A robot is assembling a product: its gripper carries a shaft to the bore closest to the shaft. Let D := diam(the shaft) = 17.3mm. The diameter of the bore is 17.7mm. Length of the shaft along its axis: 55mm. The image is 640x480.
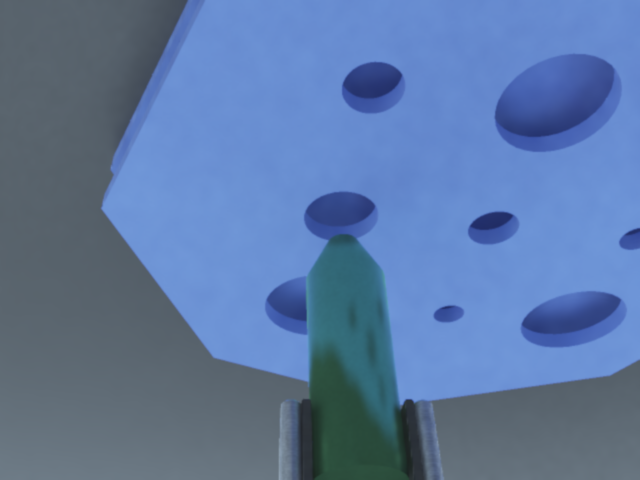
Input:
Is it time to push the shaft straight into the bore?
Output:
Yes. It's lined up and straight, so push it straight in.
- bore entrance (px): (341,217)
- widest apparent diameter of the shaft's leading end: 31 px
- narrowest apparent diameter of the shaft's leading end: 20 px
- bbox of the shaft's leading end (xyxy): [327, 233, 358, 253]
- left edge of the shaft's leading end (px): (327,245)
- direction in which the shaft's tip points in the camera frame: [-0.03, -0.77, 0.64]
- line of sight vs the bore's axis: 48 degrees
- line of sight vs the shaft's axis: 51 degrees
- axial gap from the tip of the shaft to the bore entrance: 8.1 mm
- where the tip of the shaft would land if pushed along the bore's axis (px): (340,217)
